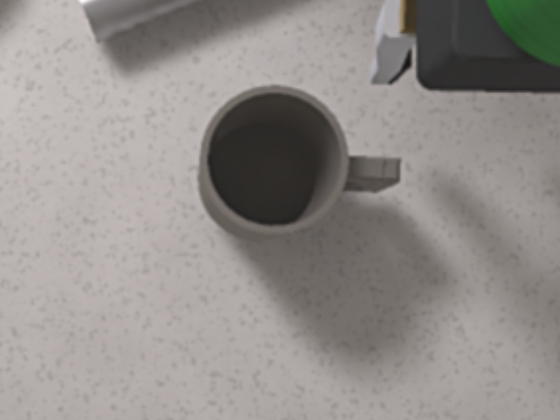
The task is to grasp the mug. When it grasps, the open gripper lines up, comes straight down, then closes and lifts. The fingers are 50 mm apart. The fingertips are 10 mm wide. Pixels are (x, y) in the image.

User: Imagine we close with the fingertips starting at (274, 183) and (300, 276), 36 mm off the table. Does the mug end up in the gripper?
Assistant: Yes
